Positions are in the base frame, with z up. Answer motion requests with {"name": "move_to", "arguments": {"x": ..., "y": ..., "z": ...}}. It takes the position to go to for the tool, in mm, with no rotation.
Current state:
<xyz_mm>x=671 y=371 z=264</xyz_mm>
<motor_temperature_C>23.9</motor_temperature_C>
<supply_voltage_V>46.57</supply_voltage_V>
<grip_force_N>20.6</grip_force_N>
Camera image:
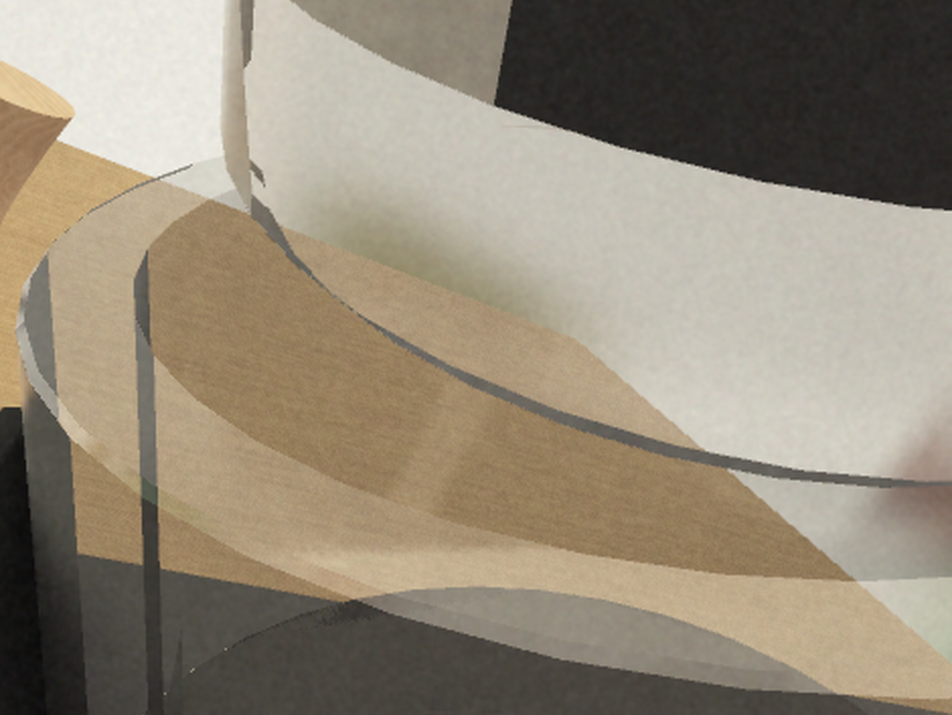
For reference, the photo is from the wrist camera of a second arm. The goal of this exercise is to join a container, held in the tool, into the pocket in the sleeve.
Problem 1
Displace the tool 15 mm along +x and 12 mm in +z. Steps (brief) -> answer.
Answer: Now at x=671 y=371 z=264
Move by x=15 y=0 z=12
x: 671 + 15 = 686
y: 371 + 0 = 371
z: 264 + 12 = 276
Answer: {"name": "move_to", "arguments": {"x": 686, "y": 371, "z": 276}}
